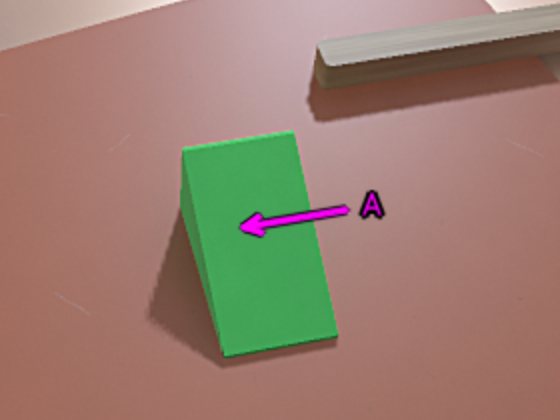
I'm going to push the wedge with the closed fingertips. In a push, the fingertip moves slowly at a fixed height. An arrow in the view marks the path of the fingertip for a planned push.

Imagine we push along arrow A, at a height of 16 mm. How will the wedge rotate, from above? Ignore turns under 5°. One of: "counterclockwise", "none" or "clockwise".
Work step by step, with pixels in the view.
The push goes from (345, 210) to (244, 227).
In the view, it goes mostly left.
The center of mass is at (250, 229).
The push's line passes through the center of mass.
Pushing left, through the center of mass, slides it with almost no turn.
Answer: none
